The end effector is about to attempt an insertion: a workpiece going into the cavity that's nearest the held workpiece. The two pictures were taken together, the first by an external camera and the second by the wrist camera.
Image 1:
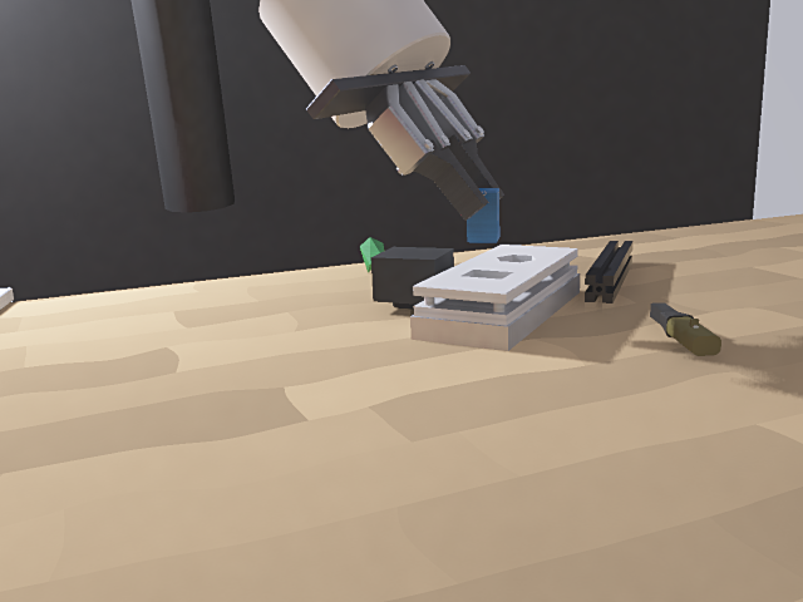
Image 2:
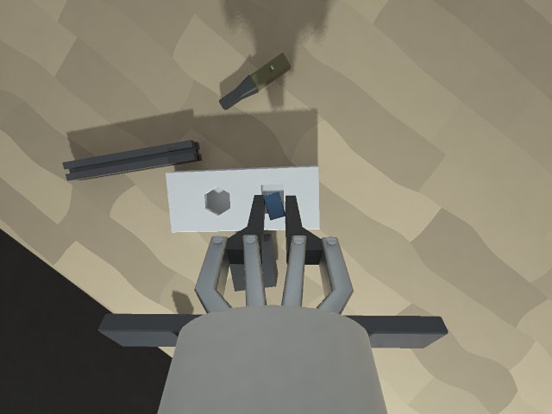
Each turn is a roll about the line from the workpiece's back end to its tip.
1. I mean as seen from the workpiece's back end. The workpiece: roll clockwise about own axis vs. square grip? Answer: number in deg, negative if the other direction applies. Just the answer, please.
-17
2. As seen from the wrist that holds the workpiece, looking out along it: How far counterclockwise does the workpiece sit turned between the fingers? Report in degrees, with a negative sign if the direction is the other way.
17
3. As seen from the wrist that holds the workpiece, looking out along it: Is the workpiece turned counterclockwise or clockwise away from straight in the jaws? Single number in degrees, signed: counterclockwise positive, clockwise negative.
17
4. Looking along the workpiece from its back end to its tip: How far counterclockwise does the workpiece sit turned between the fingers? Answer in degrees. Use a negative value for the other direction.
17
